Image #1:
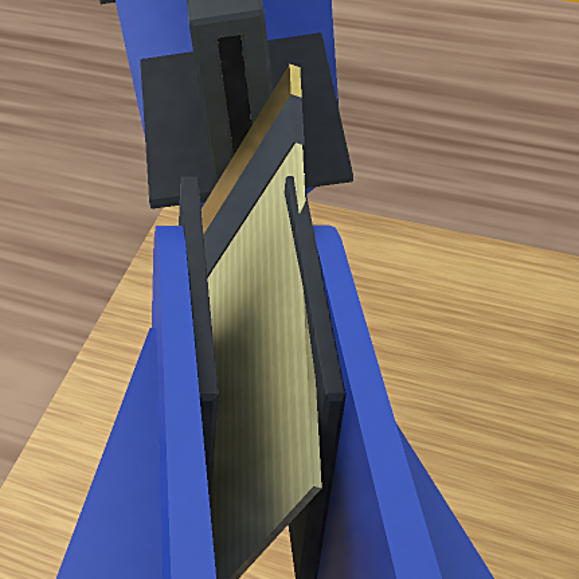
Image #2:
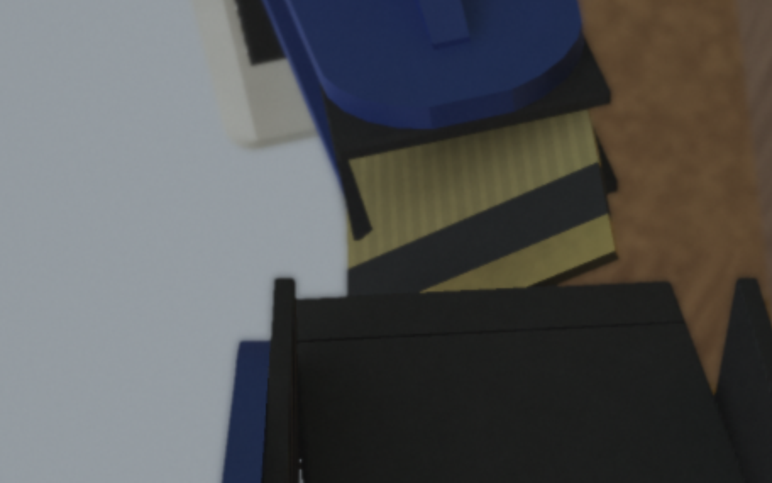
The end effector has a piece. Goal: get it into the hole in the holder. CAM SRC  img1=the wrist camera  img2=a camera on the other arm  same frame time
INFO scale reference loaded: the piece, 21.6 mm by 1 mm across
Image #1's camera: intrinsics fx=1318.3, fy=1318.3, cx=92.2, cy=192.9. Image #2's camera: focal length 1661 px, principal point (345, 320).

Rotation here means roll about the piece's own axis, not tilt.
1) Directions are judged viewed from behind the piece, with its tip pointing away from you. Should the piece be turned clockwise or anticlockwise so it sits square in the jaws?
anticlockwise

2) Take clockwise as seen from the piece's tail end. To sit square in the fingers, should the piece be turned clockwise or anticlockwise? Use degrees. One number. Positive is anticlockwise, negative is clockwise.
20

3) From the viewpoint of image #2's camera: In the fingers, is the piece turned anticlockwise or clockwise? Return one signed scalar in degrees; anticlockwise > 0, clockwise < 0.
20

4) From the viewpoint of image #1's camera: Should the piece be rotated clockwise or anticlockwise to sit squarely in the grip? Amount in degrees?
anticlockwise, 20°
